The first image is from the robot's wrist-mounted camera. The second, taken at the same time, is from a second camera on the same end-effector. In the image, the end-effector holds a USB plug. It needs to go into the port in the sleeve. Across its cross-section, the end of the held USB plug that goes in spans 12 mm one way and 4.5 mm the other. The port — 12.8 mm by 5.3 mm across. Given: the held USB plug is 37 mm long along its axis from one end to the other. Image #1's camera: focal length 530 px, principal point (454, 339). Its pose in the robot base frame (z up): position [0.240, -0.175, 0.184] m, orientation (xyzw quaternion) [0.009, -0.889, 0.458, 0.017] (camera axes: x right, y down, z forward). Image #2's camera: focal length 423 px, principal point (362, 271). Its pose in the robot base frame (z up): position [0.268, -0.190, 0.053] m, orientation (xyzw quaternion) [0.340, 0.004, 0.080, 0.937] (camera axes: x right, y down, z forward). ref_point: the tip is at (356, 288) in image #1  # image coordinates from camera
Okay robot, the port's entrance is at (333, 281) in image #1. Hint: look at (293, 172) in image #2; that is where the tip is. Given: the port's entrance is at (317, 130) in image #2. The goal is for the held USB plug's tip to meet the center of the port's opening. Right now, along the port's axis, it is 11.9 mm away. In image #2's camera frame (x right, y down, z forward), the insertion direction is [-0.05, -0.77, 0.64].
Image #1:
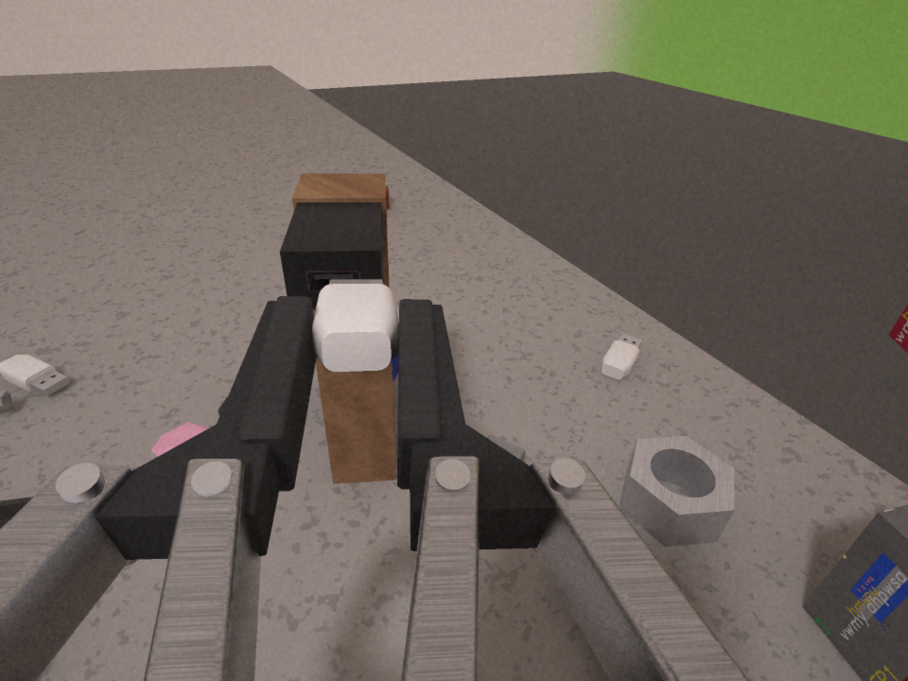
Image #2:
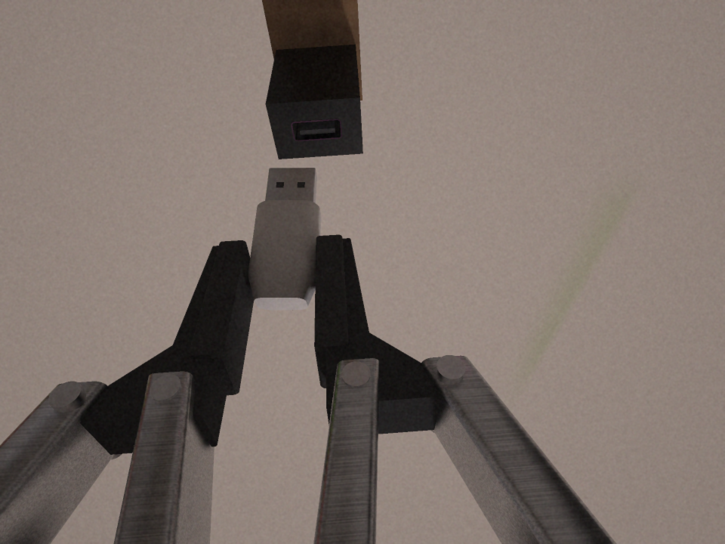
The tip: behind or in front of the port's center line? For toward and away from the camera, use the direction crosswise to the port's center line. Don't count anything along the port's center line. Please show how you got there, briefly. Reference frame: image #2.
Image #2: tip at (293, 172), port at (317, 130)
Image #1: tip at (356, 288), port at (333, 281)
Let g be the gap along the axis, d the offset away from image #2's camera, and s the offset to the right in image #2
s ≈ -5.4 mm
In image #2 it looks 11.0 mm out along the axis: 0.53 g + 0.85 d + 0.04 s = 11.0
In image #1 it looks 0.8 mm out along the axis: 0.5 g - 0.87 d + 0.01 s = 0.8
Solving: g = 11.8 mm, d = 5.8 mm
Final answer: Behind
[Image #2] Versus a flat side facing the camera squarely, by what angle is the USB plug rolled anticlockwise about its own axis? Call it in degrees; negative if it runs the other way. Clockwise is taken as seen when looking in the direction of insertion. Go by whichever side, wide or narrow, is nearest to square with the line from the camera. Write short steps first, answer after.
Across its tip, its midline runs from (270, 173) to (316, 172)
Square to the camera, that would run from (270, 169) to (316, 175)
So it's rolled about 12° anticlockwise
Final answer: 12
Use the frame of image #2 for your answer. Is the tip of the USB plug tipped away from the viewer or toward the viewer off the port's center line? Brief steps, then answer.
Tip at (293, 172)
30 mm back along its center line: (283, 275)
If it were straight, that would be at (285, 258)
The difference has a component of 20.2 px away from the viewer
At about 2.89 px/mm, that's 20.2 / 2.89 = 7.0 mm
Its rear end leans asin(7.0 / 30) = 13° that way, so its tip points toward the viewer
Final answer: Toward
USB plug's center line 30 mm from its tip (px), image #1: (356, 336)
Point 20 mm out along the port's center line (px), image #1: (327, 325)
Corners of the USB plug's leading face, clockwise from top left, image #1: (329, 279), (382, 279), (382, 297), (330, 298)
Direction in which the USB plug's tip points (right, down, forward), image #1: [-0.17, -0.38, 0.91]
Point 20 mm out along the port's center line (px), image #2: (315, 176)
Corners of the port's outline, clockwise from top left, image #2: (291, 123), (339, 119), (341, 137), (295, 140)
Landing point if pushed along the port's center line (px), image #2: (296, 146)
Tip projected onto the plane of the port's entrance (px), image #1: (358, 264)
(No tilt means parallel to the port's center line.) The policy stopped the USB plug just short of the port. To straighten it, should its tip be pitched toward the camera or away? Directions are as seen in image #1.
Its tip should be pitched toward the camera.
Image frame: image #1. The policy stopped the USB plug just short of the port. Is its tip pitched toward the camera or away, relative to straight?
Its tip is pitched away from the camera.
